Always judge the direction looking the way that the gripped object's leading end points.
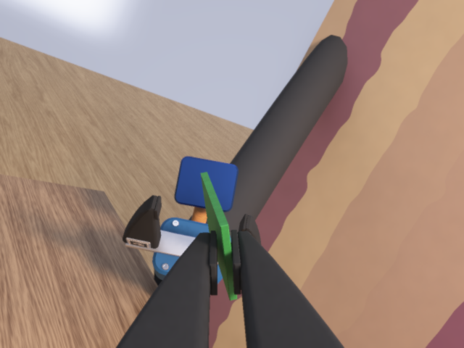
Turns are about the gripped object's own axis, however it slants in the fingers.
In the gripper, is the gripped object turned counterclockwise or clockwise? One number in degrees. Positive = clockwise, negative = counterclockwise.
-5
